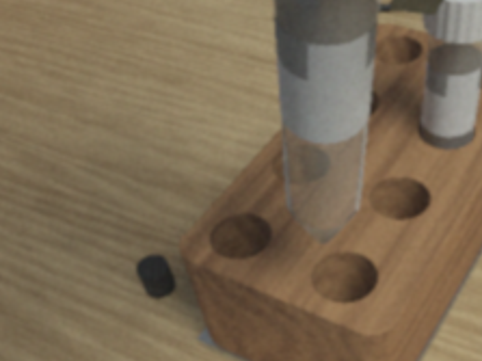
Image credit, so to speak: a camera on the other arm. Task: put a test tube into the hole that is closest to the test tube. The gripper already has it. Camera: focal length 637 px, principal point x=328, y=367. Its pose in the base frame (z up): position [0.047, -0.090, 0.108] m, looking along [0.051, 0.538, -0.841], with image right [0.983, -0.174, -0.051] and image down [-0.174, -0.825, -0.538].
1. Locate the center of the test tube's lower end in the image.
x=322, y=237
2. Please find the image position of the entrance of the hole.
x=344, y=276
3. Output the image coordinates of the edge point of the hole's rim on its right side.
x=378, y=274
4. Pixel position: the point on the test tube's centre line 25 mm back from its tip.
x=323, y=184
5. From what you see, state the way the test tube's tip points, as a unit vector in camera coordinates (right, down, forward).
[-0.02, 0.40, 0.92]
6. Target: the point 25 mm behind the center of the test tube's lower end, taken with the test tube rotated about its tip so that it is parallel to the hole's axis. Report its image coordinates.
x=317, y=173
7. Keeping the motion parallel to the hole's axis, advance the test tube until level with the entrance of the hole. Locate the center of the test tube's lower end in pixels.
x=327, y=289
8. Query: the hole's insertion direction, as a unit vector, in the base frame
[0.00, 0.00, -1.00]
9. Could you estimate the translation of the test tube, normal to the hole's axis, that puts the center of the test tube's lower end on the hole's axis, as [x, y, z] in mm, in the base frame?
[7.0, 4.1, 0.0]
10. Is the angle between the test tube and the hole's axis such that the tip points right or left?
Left
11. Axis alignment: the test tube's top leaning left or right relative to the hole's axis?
Right
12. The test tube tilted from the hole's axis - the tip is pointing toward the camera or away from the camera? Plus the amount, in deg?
Away, 9°
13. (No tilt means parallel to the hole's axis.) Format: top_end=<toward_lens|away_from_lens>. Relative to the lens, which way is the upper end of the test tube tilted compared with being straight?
top_end=toward_lens
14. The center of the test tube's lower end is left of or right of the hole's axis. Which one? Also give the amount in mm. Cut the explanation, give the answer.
Left, 6.4 mm
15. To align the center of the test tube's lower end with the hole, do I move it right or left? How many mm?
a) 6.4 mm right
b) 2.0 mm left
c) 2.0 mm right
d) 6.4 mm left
a
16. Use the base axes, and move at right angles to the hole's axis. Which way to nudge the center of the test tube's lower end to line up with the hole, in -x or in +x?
+x
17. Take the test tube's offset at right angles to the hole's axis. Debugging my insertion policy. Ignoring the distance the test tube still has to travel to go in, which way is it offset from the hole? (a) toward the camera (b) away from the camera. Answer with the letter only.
a
